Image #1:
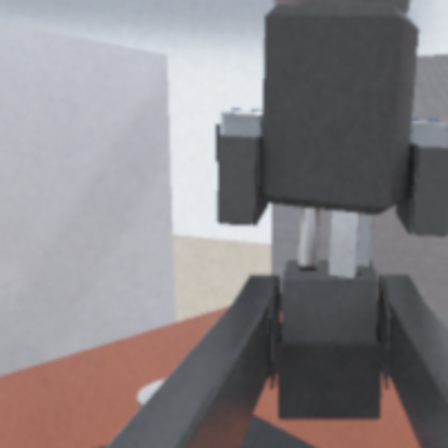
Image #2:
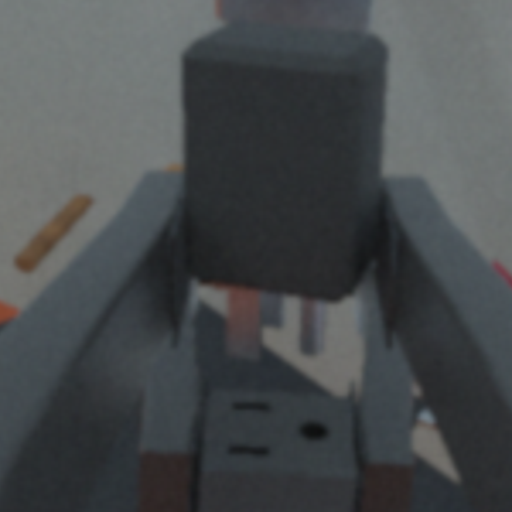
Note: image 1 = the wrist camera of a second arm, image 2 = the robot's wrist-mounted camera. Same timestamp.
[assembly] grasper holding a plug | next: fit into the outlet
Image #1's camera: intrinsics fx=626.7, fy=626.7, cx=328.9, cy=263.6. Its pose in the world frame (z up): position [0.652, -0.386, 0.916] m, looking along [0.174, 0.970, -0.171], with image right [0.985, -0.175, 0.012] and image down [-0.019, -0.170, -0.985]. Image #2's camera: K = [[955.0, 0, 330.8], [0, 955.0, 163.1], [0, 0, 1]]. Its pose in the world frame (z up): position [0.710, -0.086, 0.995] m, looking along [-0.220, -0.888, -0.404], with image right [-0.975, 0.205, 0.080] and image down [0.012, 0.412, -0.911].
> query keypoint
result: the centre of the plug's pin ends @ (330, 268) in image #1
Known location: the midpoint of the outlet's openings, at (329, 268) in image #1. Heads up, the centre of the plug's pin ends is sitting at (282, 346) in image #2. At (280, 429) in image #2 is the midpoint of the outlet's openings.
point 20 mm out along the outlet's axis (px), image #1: (329, 198)
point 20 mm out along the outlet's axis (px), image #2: (288, 327)
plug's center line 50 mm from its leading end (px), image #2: (286, 93)
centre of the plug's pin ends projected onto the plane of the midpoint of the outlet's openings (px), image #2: (280, 369)
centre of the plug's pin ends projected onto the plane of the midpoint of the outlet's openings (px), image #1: (330, 287)

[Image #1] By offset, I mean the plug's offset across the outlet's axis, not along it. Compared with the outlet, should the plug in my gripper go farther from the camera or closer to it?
It should go farther from the camera.

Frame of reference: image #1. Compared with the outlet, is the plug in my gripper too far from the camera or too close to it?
It's too close to the camera.

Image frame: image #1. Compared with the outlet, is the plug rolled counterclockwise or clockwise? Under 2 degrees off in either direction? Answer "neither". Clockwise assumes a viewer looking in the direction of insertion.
clockwise
